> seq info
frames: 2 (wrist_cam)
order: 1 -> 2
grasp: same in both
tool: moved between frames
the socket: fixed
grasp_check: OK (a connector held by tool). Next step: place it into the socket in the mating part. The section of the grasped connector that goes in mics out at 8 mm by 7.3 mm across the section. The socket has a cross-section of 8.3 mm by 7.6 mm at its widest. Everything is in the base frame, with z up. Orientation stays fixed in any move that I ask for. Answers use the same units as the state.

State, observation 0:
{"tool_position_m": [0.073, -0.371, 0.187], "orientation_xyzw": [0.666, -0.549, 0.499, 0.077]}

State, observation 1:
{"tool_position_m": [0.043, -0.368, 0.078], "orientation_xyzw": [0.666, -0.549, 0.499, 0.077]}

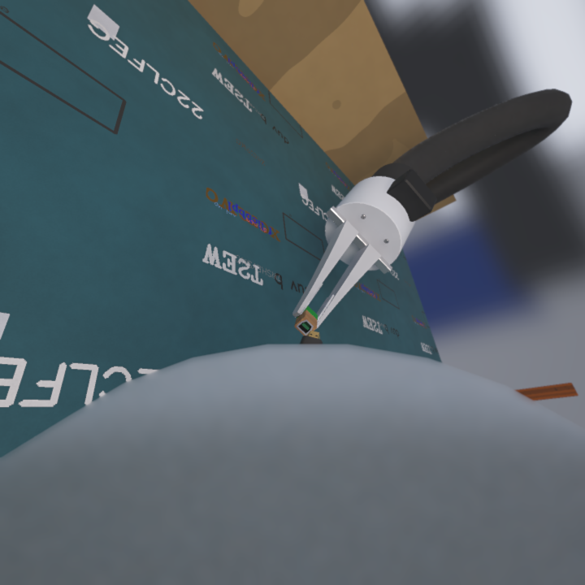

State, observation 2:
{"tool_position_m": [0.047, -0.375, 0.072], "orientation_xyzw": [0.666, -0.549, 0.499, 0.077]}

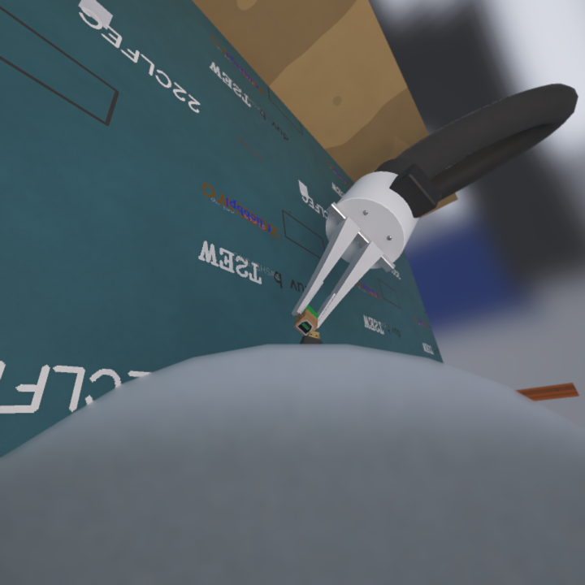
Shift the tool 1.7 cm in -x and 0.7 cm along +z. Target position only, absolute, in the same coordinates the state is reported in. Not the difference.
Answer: [0.030, -0.375, 0.079]
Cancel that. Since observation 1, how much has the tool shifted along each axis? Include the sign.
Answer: [0.004, -0.007, -0.006]
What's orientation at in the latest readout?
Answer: [0.666, -0.549, 0.499, 0.077]
